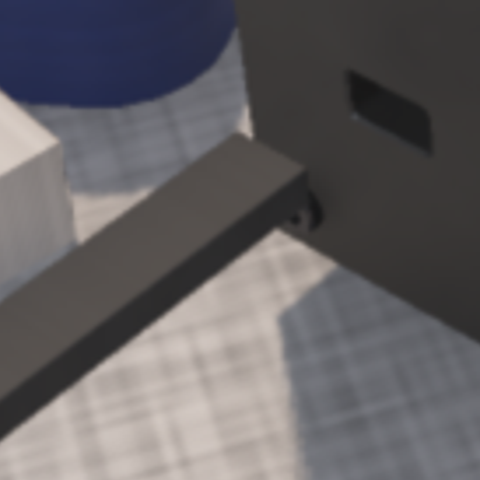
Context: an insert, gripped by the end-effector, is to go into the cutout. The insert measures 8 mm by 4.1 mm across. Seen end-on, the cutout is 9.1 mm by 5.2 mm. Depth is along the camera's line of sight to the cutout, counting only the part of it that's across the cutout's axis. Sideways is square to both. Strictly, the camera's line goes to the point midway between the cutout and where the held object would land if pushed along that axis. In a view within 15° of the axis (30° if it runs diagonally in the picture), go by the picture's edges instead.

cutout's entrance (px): (388, 113)
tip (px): (275, 165)
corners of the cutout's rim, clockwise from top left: (345, 69), (427, 111), (431, 158), (349, 115)
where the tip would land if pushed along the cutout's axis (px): (353, 103)
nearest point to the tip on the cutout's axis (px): (310, 176)
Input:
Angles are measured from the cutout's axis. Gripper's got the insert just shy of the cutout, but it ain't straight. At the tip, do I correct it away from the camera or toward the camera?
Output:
Toward
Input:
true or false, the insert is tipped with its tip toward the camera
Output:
false
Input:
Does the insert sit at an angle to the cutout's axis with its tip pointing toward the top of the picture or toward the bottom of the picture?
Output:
down
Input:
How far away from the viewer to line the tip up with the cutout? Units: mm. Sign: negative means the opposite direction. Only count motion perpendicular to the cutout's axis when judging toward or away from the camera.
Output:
-3
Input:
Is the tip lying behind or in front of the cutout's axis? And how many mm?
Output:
behind, 3 mm
